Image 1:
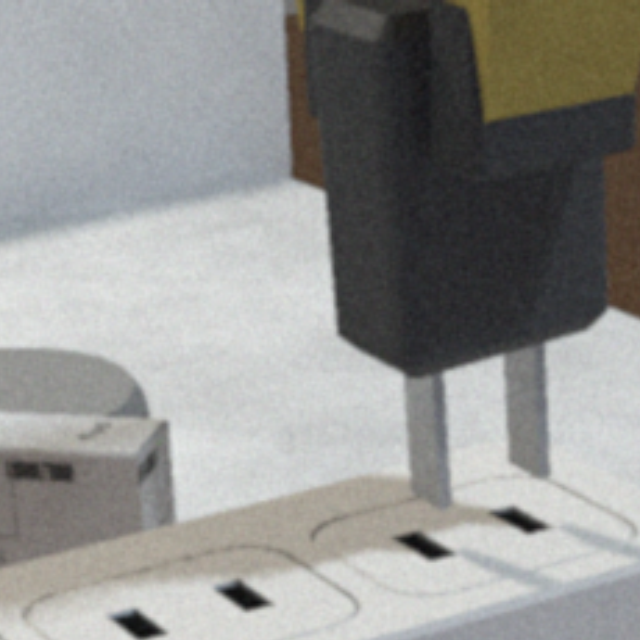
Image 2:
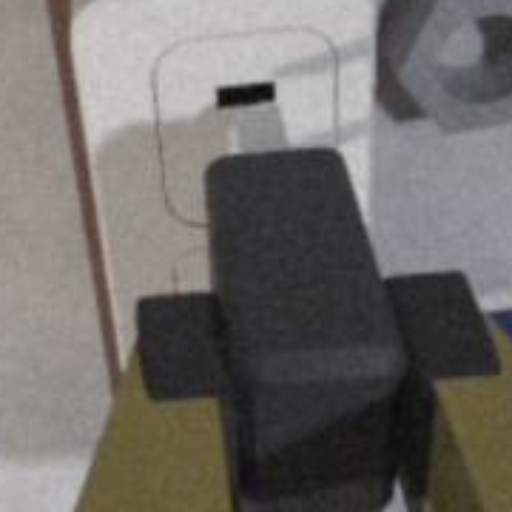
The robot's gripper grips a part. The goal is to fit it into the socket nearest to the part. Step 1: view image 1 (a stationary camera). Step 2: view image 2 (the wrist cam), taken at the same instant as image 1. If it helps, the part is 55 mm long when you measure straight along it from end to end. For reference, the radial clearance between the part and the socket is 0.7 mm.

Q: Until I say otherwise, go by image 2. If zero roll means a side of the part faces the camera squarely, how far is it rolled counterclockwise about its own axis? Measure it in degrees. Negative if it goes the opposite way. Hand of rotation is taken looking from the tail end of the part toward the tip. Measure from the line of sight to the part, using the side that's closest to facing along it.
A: -9

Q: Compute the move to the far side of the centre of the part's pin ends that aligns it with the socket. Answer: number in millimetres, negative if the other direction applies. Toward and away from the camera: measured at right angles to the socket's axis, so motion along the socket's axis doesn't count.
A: 0.7

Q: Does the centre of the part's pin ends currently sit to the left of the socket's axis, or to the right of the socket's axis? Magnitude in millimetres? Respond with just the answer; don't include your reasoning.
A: 0.8 mm right

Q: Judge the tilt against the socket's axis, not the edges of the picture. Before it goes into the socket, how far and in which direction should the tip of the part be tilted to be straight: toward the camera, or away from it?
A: 3° away from the camera

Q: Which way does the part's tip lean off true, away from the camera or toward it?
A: Toward
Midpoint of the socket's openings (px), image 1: [472, 532]
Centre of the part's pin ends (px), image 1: [481, 487]
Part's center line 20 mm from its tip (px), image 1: [471, 314]
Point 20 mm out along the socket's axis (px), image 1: [470, 361]
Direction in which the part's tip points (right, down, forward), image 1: [0.11, 0.86, 0.50]
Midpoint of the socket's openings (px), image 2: [247, 133]
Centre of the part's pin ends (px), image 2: [256, 148]
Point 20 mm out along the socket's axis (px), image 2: [264, 213]
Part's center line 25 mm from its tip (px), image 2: [281, 264]
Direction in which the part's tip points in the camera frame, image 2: [-0.02, -0.63, 0.78]
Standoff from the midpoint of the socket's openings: 5.5 mm
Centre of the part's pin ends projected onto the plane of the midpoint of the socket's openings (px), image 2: [252, 128]
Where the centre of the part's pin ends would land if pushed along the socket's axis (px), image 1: [481, 533]
